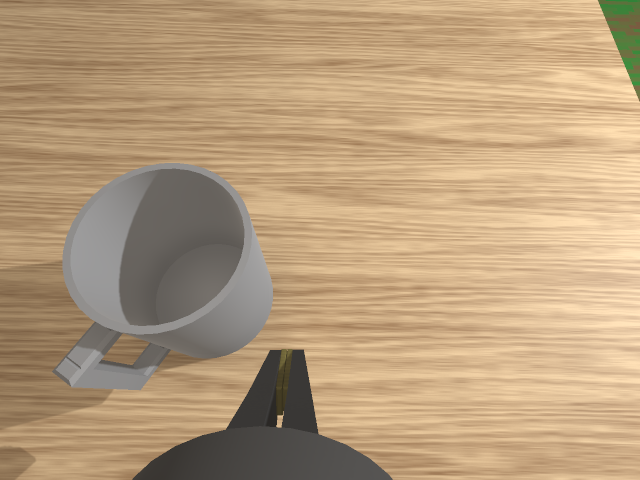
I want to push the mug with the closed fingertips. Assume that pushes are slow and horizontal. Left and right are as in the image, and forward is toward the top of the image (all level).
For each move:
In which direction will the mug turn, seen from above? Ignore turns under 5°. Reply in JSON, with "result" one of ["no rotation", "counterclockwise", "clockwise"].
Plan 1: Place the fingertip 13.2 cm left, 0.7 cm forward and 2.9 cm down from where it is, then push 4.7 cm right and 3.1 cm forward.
{"result": "no rotation"}
